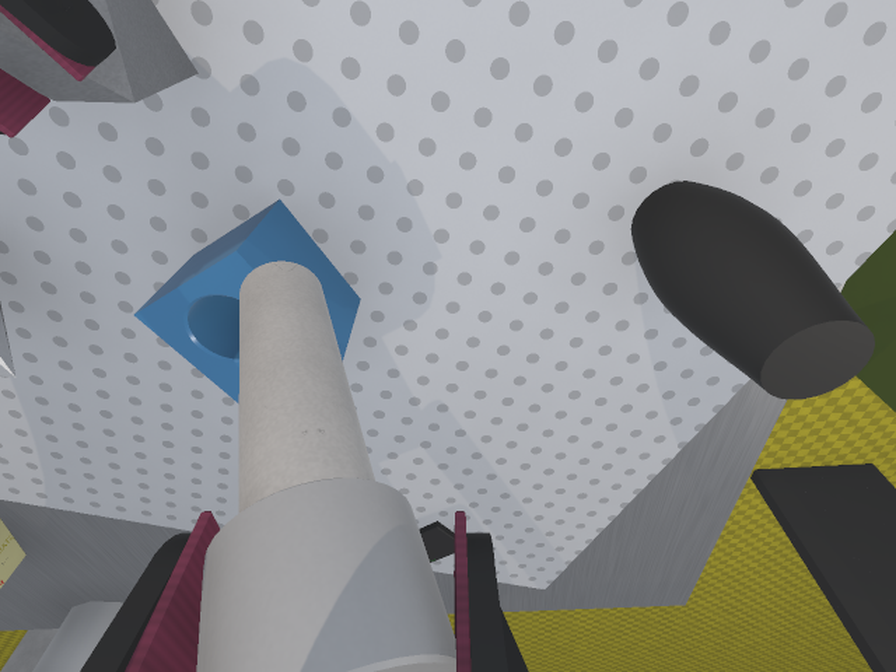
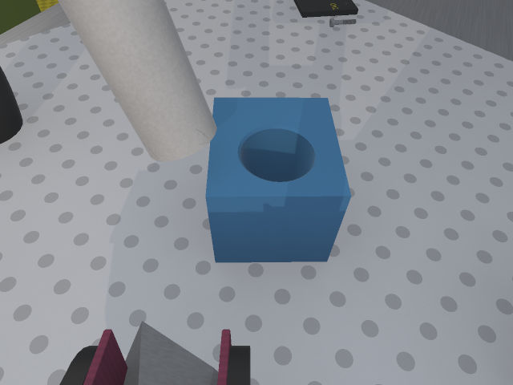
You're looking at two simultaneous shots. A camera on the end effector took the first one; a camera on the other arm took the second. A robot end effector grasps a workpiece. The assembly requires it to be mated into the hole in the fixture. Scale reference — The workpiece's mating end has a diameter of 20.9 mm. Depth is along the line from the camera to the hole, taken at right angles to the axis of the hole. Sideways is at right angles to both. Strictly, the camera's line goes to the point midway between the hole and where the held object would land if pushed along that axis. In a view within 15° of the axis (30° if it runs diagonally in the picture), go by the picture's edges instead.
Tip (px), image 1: (282, 297)
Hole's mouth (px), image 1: (227, 330)
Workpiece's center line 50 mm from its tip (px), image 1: (301, 434)
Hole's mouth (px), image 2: (277, 151)
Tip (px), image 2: (182, 138)
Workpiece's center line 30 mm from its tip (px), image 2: (130, 34)
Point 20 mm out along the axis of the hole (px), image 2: (282, 99)
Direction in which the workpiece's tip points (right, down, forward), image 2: [0.28, 0.72, 0.63]
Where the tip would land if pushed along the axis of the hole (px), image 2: (186, 159)
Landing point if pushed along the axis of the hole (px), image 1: (291, 280)
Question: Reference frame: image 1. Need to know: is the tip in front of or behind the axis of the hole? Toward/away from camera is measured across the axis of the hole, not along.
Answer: In front
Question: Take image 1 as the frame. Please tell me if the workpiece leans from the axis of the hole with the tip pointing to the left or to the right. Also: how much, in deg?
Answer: Left, 16.0°
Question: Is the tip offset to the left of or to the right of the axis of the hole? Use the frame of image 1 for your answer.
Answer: Right
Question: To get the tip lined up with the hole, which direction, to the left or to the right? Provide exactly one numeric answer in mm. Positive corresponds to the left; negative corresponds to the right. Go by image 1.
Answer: 7.7
